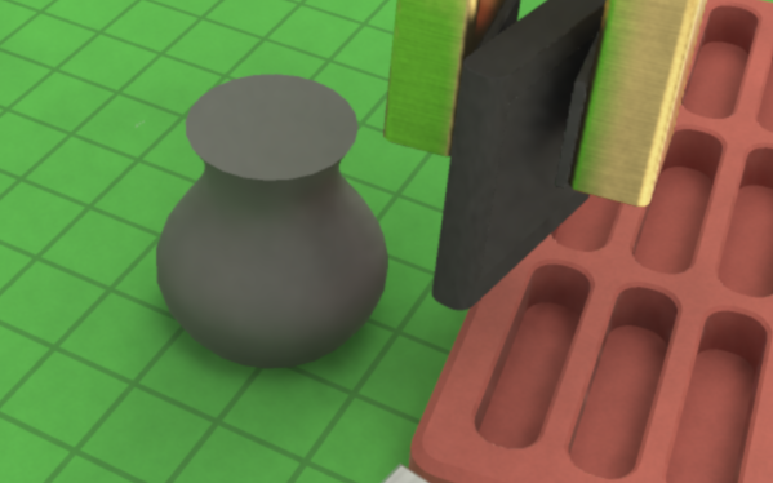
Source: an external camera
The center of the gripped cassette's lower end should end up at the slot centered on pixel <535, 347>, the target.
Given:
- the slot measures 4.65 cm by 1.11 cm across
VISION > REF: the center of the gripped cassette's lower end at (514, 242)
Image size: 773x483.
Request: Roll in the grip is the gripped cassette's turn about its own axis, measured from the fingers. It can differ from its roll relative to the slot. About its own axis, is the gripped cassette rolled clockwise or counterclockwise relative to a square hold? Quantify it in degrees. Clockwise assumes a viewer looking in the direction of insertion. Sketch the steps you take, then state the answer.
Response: Across its bottom, its midline runs from (495, 233) to (533, 251)
Square in the fingers, that would run from (493, 236) to (535, 247)
So it's rolled about 16° clockwise
Final answer: 16 degrees clockwise
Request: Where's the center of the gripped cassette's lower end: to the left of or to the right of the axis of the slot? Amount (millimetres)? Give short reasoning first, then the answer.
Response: Bottom at (514, 242), slot at (535, 347)
Gap along the axis ≈ 24.1 mm
Pushed straight in, it lands at (498, 342)
Its miss has a component of 37.4 px left
Scale that way ≈ 5.75 px/mm
Offset = 37.4 / 5.75 = 6.5 mm
Final answer: 6.5 mm left
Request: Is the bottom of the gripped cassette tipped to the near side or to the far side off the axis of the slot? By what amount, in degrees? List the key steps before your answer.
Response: If it were straight, the gripped cassette would be seen about 48° from end-on
It's seen about 52° from end-on
Its top leans 52 - 48 = 4° to the far side, so its bottom points to the near side
Final answer: 4 degrees to the near side
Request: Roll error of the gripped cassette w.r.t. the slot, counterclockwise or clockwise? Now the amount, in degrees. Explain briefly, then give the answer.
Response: Across its bottom, its midline runs from (495, 233) to (533, 251)
Matched to the slot, that would run from (493, 236) to (535, 247)
So it's rolled about 16° clockwise
Final answer: 16 degrees clockwise
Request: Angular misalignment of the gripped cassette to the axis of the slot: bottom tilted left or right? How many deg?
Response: 1 degree left
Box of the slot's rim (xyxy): [467, 256, 596, 453]
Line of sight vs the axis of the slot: 44 degrees
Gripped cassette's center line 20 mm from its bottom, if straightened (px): (528, 147)
